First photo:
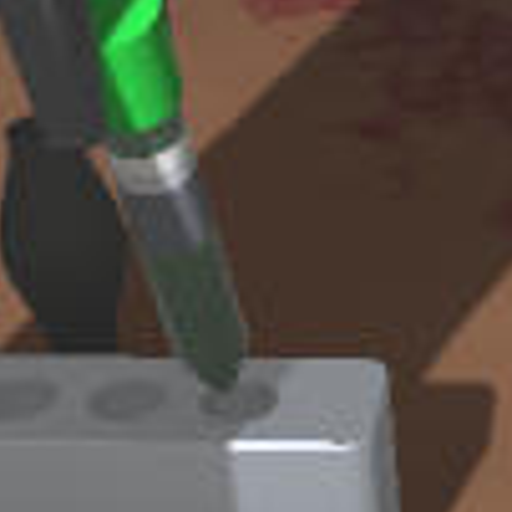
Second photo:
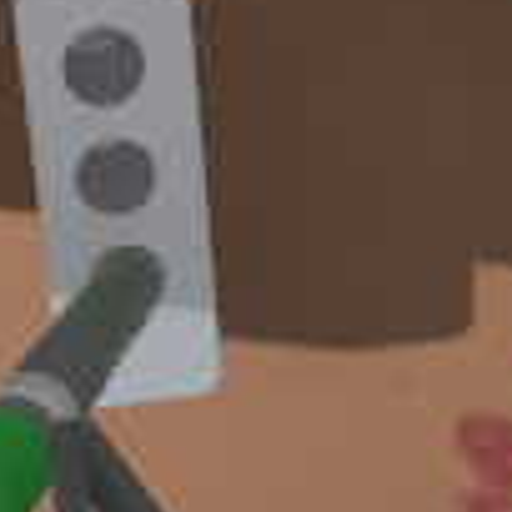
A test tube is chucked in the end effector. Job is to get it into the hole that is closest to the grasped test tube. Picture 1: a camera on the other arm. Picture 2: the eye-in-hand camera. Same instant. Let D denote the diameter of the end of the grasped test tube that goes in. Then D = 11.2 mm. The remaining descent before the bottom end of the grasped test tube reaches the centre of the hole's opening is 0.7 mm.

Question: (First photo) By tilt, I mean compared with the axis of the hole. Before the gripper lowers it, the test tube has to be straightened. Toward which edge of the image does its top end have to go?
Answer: Right
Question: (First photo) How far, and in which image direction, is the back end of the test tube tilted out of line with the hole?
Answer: 6° to the left
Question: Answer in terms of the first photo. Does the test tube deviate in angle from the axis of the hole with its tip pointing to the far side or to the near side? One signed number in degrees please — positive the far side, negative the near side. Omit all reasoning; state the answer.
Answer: 21
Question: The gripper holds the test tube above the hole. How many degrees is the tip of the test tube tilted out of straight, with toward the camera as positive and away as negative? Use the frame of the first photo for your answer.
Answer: -21°
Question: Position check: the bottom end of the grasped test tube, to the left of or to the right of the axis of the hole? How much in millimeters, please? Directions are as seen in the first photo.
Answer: left, 1.9 mm
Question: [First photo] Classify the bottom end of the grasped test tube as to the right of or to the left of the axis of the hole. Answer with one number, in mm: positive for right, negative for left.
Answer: -1.9
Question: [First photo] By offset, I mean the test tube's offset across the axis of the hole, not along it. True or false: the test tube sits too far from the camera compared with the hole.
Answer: True
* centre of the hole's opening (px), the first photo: x=239, y=401
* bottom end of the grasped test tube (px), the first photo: x=224, y=387
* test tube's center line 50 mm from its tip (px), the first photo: x=151, y=157
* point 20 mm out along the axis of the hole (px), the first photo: x=223, y=285
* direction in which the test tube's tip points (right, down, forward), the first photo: [0.03, 0.54, 0.84]
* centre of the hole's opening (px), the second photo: x=127, y=281
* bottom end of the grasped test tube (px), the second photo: x=144, y=264
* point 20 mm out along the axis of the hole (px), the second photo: x=138, y=334
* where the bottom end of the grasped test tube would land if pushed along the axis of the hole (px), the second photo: x=143, y=262
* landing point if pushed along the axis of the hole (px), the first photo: x=225, y=391
